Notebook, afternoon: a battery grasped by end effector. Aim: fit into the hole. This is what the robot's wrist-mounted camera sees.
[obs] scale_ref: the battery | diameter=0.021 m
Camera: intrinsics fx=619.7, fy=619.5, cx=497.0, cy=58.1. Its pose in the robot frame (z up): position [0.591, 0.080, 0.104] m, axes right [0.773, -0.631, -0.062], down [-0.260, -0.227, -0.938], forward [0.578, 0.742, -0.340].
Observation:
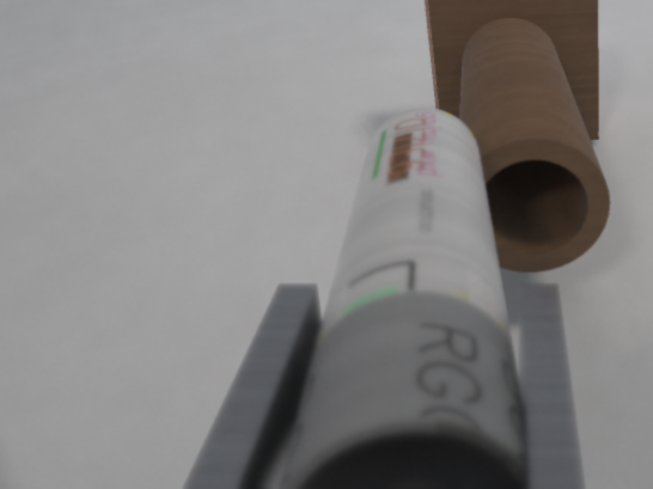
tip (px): (423, 160)
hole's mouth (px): (532, 208)
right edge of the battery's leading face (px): (479, 157)
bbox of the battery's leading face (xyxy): [366, 107, 478, 210]
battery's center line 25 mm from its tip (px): (420, 230)
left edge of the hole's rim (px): (477, 210)
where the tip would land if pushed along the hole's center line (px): (424, 149)

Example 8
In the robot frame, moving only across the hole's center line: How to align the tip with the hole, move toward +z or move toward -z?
-z

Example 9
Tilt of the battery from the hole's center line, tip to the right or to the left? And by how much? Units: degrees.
3.6° left

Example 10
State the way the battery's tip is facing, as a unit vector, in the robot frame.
[0.55, 0.83, -0.08]

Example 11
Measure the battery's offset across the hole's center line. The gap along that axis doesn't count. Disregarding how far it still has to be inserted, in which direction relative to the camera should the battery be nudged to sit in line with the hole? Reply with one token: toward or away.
away

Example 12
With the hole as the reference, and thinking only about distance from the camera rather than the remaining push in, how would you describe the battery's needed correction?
Further from the camera

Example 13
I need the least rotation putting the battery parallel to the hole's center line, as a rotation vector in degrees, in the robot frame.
[4, -3, -4]

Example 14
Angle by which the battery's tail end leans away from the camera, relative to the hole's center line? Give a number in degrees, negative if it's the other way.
-4.7

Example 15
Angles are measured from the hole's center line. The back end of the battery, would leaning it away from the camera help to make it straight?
Yes

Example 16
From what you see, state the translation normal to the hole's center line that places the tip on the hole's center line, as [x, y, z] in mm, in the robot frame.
[16.2, -12.2, -15.1]
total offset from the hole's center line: 2.53 cm
